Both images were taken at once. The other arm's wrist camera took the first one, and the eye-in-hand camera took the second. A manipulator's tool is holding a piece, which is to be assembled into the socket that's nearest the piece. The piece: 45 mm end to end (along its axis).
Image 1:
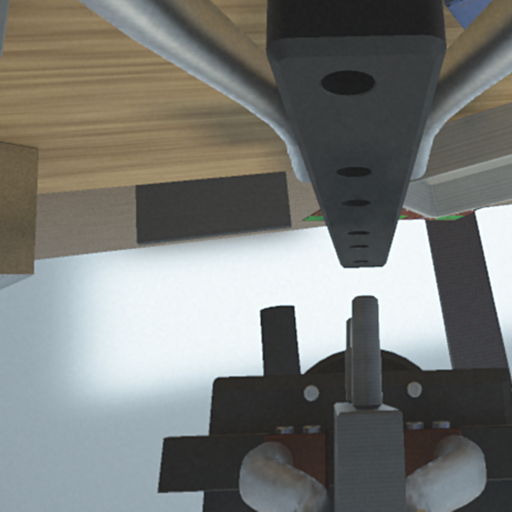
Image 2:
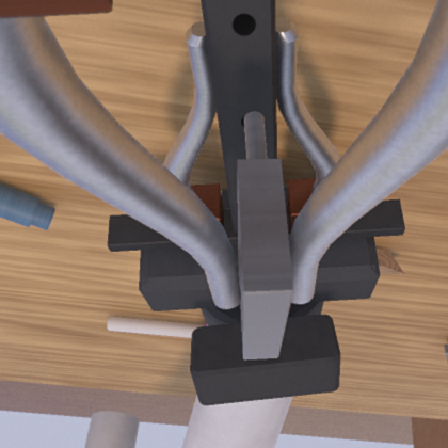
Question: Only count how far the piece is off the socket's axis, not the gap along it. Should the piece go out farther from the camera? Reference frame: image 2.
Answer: No
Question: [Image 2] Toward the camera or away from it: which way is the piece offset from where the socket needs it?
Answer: Away
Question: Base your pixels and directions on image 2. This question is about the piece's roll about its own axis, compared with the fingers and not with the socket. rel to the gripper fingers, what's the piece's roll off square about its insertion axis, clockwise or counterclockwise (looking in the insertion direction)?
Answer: clockwise
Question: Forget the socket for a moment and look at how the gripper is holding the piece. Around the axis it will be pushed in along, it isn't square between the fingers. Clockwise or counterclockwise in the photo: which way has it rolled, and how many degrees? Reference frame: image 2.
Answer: clockwise, 4 degrees
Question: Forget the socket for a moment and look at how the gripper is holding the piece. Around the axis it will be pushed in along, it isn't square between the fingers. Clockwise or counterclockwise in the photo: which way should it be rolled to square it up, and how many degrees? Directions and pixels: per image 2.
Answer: counterclockwise, 4 degrees
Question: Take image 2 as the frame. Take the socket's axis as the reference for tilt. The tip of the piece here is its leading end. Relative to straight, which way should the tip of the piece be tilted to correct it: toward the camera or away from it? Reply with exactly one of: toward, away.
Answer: away
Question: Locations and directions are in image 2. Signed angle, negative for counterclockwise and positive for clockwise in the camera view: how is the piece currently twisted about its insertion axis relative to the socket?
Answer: 4°
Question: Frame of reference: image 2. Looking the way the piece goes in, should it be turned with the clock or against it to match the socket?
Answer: Against it
